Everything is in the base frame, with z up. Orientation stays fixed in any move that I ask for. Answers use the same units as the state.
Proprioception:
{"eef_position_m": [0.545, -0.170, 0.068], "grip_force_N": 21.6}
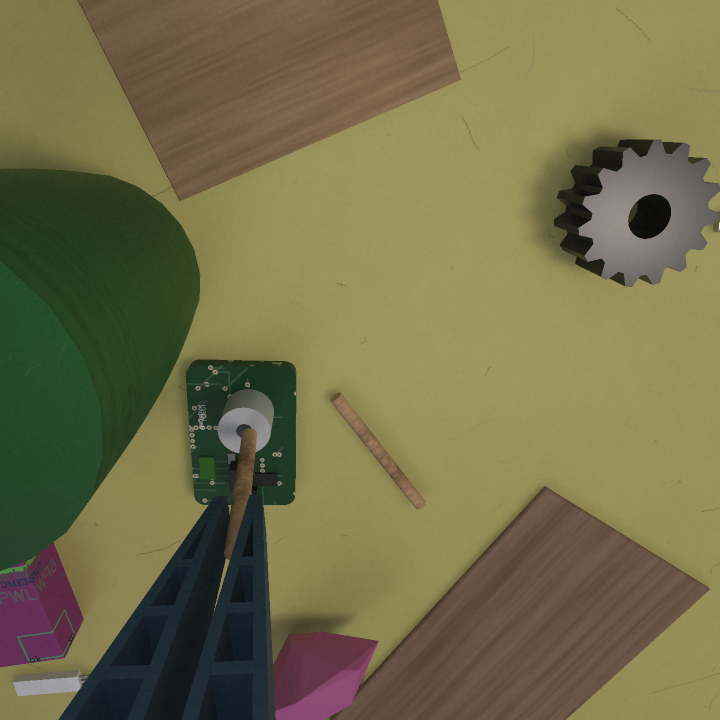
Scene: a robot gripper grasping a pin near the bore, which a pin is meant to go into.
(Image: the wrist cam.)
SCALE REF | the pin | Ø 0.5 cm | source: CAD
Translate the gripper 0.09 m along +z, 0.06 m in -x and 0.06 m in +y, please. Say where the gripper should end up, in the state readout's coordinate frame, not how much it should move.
[0.485, -0.110, 0.158]
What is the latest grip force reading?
21.6 N
